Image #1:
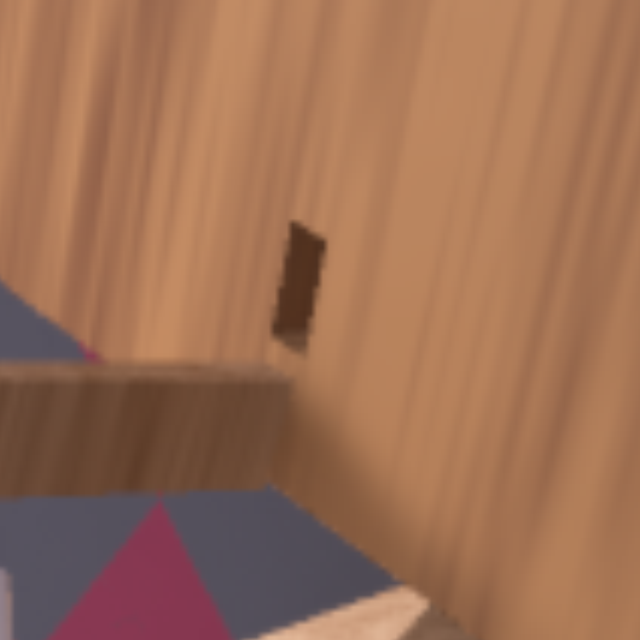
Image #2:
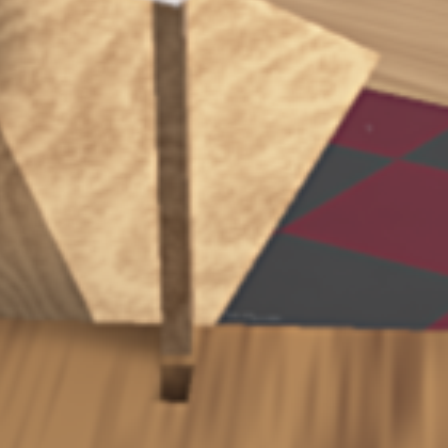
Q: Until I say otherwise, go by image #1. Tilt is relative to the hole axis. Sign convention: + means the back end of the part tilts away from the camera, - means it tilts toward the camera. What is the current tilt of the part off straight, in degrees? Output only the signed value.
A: -5.2
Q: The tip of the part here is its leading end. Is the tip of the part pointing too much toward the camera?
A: No
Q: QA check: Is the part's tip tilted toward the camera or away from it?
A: The tip is tilted 5.2° away from the camera.
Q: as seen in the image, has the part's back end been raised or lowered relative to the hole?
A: it's been raised.
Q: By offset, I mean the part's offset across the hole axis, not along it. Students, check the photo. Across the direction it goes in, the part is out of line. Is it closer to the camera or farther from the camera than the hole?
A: Farther
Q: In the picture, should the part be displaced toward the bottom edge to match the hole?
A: No
